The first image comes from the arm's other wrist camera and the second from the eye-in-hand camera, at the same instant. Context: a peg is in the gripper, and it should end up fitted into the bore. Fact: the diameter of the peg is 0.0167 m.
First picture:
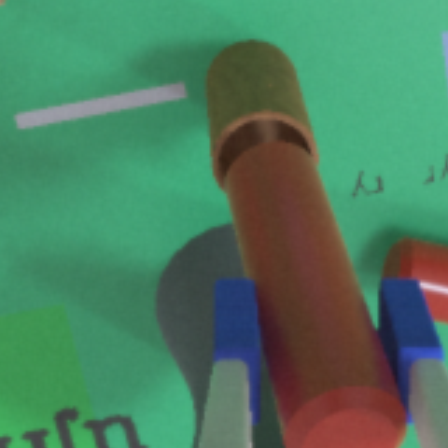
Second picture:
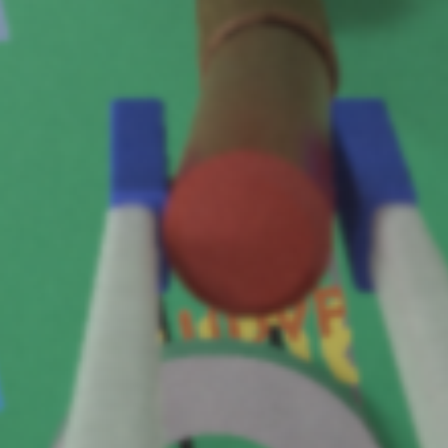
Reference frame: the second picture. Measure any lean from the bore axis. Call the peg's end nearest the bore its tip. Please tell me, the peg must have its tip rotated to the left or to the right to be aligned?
To the left.
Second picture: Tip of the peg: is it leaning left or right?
Right.
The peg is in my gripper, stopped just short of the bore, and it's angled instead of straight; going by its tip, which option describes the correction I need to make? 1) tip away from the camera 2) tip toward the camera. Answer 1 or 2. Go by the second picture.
2
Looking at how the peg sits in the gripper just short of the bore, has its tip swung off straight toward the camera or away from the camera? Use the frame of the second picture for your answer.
Its tip has swung 10° away from the camera.
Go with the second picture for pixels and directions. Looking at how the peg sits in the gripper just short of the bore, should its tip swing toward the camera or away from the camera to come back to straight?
Its tip should swing 10° toward the camera.
